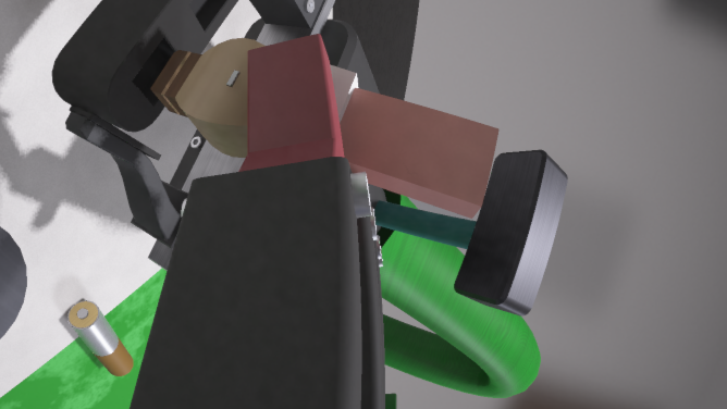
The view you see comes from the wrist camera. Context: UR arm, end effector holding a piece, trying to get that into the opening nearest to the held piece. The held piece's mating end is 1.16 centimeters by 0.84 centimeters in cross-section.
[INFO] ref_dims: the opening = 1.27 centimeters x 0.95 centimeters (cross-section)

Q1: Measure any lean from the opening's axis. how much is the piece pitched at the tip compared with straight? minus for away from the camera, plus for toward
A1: +2°
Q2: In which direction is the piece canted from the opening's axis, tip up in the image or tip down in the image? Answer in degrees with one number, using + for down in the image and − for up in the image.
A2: 1
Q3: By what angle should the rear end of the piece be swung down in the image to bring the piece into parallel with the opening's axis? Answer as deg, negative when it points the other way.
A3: 1
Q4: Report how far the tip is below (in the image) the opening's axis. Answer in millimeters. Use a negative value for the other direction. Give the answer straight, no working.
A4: 1
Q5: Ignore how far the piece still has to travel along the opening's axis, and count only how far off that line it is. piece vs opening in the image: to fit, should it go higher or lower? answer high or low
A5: high
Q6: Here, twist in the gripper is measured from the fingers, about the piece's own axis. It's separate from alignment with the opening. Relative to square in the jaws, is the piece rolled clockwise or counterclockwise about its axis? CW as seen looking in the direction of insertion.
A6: clockwise
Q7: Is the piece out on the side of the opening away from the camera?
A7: Yes
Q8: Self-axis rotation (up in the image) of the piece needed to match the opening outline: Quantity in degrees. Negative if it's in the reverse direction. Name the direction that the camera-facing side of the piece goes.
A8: 1
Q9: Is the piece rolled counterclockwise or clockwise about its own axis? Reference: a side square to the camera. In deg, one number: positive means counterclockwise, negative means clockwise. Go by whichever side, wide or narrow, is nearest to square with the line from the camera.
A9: -26
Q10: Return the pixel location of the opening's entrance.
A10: (159, 71)
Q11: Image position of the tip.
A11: (169, 79)
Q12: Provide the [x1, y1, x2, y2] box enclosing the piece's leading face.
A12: [150, 52, 187, 106]
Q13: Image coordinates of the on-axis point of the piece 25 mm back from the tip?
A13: (265, 106)
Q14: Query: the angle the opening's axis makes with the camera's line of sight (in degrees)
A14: 46
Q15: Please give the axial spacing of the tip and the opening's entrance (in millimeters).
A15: 2
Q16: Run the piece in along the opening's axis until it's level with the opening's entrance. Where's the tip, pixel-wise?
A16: (162, 77)
